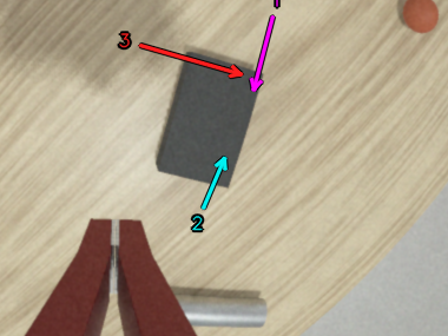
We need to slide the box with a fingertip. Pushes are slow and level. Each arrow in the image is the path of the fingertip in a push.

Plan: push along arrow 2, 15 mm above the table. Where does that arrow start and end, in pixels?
From (203, 207) to (224, 158)

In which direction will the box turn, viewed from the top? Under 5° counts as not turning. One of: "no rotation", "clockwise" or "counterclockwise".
counterclockwise
